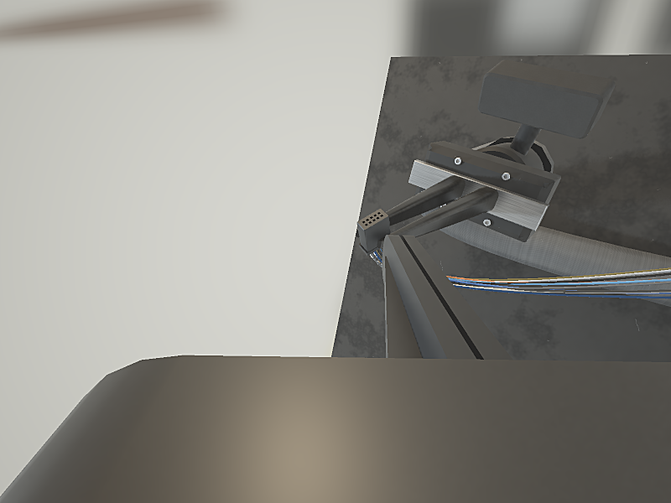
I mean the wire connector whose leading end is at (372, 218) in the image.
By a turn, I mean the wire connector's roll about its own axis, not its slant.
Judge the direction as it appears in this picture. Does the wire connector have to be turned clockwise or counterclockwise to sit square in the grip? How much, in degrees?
Counterclockwise, 19°
